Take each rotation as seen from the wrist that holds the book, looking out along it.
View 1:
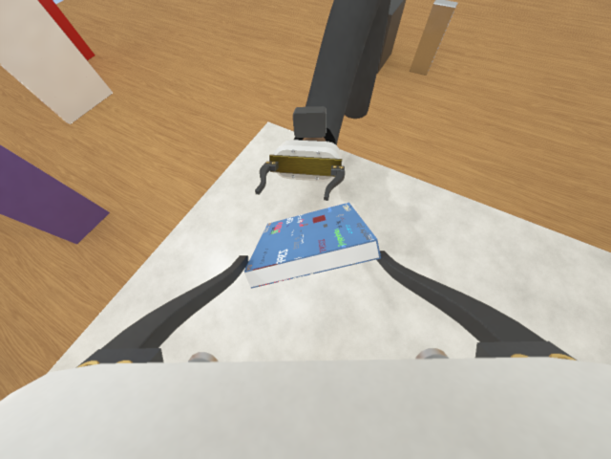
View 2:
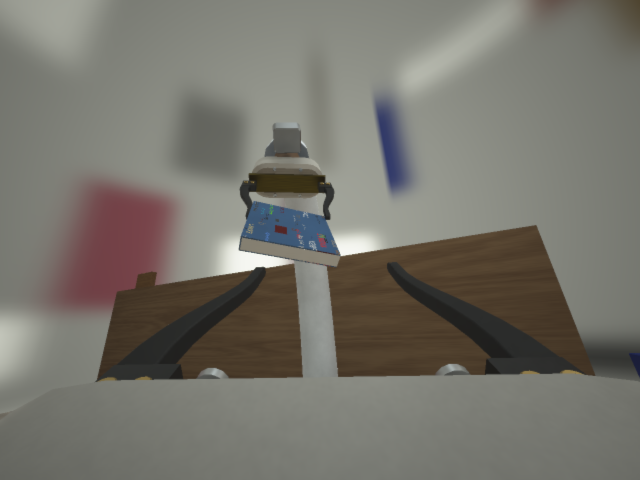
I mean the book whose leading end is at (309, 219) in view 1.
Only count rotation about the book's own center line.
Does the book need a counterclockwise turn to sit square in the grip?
No

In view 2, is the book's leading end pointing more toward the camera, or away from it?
Toward
